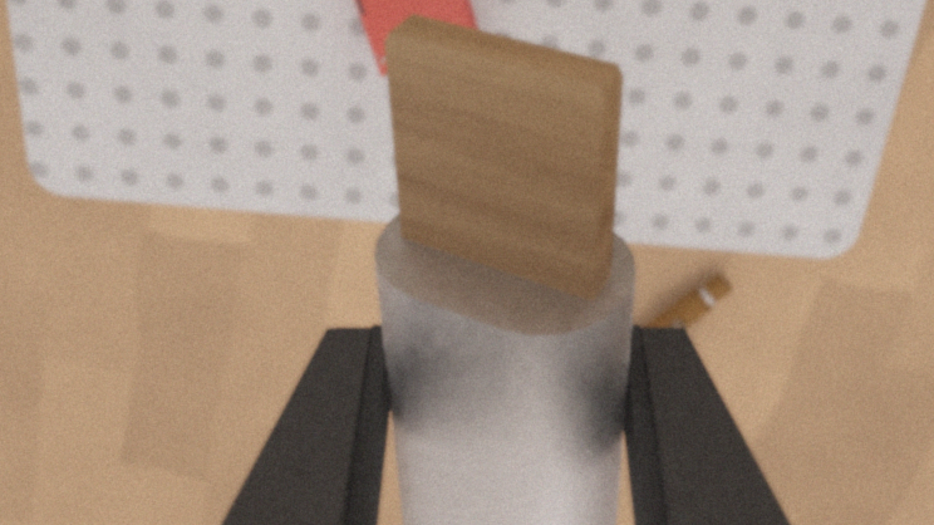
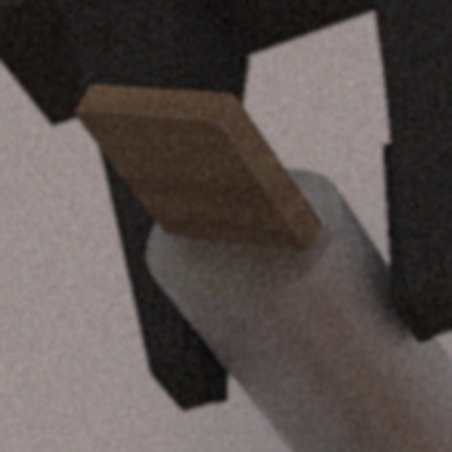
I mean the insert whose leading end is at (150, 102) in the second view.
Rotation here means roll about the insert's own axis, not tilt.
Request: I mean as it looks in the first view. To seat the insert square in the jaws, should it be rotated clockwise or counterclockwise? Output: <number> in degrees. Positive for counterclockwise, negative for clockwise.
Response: 28

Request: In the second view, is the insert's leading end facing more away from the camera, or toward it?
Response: Toward

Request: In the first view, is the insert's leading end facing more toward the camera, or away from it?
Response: Toward
